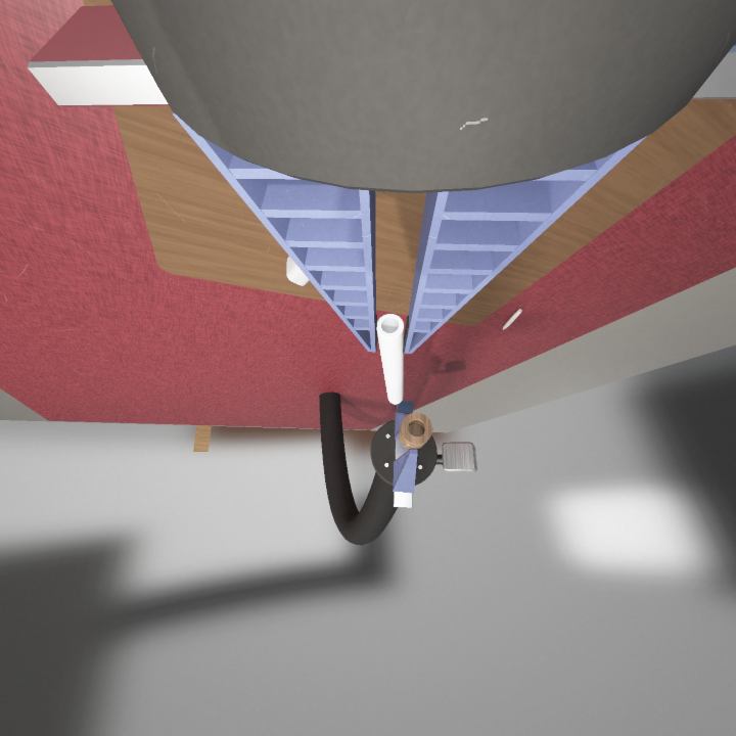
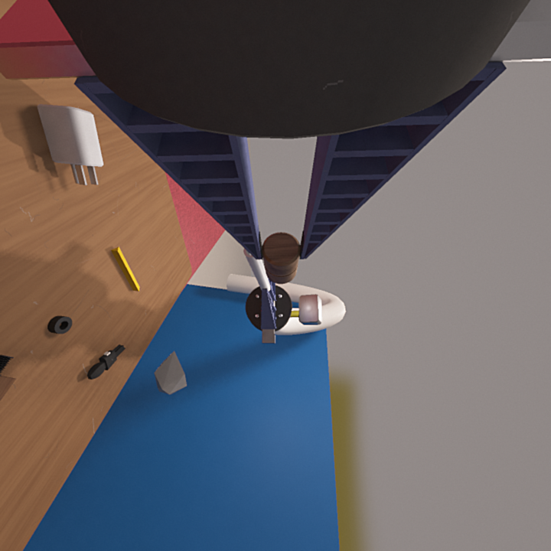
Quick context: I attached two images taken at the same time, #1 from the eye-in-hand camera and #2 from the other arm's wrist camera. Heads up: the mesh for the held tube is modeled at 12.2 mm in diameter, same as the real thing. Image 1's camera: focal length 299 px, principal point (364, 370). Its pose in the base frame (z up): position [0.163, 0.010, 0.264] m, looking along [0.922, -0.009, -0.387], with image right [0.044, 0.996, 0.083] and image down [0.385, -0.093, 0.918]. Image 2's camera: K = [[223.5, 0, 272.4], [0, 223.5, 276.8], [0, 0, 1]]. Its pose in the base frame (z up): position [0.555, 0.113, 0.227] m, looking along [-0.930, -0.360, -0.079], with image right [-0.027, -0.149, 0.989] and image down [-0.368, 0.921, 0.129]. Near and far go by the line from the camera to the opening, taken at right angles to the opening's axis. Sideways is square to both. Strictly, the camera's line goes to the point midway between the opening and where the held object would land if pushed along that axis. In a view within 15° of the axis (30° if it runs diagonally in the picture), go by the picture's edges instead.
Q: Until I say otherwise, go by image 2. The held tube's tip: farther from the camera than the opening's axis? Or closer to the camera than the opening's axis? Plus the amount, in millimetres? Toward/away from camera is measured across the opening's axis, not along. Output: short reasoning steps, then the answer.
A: Image 2: leading end at (250, 250), opening at (280, 269)
Image 1: leading end at (395, 396), opening at (416, 427)
Let g be the gap along the axis, d the offset away from image 2's camera, and s the offset to the right in image 2
s ≈ -21.6 mm
In image 2 it looks -14.9 mm out along the axis: 0.4 g - 0.91 d - 0.14 s = -14.9
In image 1 it looks -26.8 mm across the axis (right is positive): -0.93 d + 0.36 s = -26.8
Solving: g = 1.7 mm, d = 20.5 mm
Answer: 20.5 mm farther
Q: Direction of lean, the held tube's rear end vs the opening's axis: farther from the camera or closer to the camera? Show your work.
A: Leading end at (250, 250)
50 mm back along its center line: (258, 270)
If it were straight, that would be at (256, 274)
The difference has a component of 2.9 px farther from the camera
At about 0.9 px/mm, that's 2.9 / 0.9 = 3.2 mm
Its rear end leans asin(3.2 / 50) = 4° that way, so its leading end points closer to the camera
Answer: Farther
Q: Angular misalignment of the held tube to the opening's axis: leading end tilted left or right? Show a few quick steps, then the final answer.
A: Leading end at (250, 250)
50 mm back along its center line: (258, 270)
If it were straight, that would be at (256, 274)
The difference has a component of 2.5 px right
At about 0.98 px/mm, that's 2.5 / 0.98 = 2.6 mm
Its rear end leans asin(2.6 / 50) = 3° that way, so its leading end points left
Answer: Left
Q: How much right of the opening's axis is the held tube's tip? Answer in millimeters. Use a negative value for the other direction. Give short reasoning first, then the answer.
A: Leading end at (250, 250), opening at (280, 269)
Gap along the axis ≈ 1.1 mm
Pushed straight in, it lands at (250, 249)
Its miss has a component of 27.3 px left
Scale that way ≈ 1.27 px/mm
Offset = 27.3 / 1.27 = 21.5 mm
Answer: -21.5
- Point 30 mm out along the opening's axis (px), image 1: (421, 418)
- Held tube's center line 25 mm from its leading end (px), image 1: (394, 387)
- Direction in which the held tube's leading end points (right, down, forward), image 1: [0.12, 0.35, 0.93]
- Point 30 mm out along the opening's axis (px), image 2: (280, 282)
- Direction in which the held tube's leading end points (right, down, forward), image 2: [-0.07, -0.30, -0.95]
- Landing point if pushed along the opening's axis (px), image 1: (395, 397)
